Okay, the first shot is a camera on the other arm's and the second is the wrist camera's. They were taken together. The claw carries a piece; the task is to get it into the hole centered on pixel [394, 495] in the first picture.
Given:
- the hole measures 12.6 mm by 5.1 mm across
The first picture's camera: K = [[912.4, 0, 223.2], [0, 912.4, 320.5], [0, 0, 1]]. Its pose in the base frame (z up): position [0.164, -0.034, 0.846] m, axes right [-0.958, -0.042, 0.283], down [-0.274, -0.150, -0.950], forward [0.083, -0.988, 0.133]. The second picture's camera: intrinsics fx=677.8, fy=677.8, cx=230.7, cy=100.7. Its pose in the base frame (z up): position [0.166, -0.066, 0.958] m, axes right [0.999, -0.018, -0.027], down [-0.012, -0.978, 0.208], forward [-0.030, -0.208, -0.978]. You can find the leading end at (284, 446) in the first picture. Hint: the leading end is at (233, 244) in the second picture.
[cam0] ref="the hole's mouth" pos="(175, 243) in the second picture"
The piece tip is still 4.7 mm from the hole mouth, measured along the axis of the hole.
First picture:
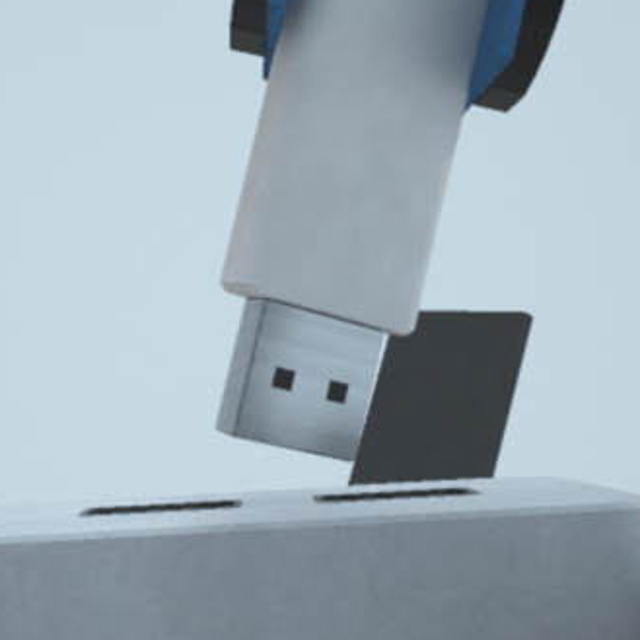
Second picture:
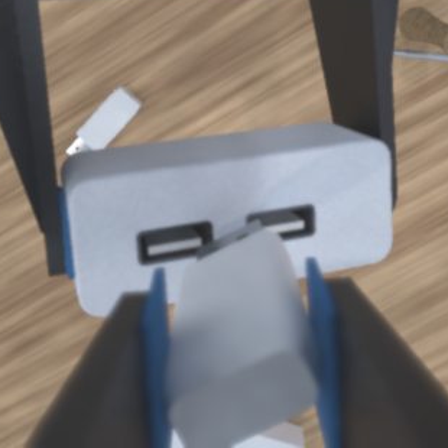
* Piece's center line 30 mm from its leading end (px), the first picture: (361, 117)
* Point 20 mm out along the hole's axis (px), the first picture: (377, 266)
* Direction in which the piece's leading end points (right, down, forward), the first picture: [-0.23, 0.97, -0.05]
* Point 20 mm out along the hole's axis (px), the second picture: (206, 287)
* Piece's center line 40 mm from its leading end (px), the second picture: (240, 359)
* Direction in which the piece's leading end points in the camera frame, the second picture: [-0.02, -0.12, 0.99]
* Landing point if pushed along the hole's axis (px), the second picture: (225, 235)
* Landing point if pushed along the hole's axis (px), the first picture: (287, 500)
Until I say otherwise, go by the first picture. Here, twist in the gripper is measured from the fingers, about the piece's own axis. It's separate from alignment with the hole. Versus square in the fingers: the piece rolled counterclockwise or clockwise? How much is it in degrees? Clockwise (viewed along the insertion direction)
Counterclockwise, 23°
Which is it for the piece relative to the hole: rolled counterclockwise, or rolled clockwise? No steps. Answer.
Counterclockwise
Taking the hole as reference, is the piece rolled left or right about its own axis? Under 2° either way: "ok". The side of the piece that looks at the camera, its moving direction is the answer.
Right
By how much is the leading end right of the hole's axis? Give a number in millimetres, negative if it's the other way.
-9.2
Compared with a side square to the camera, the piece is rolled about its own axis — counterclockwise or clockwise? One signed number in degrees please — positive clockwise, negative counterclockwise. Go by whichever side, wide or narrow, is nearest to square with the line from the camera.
-26
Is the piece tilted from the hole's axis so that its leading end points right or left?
Left
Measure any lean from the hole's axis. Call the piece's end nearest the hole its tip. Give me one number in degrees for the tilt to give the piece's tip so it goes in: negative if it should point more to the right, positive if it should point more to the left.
-17°
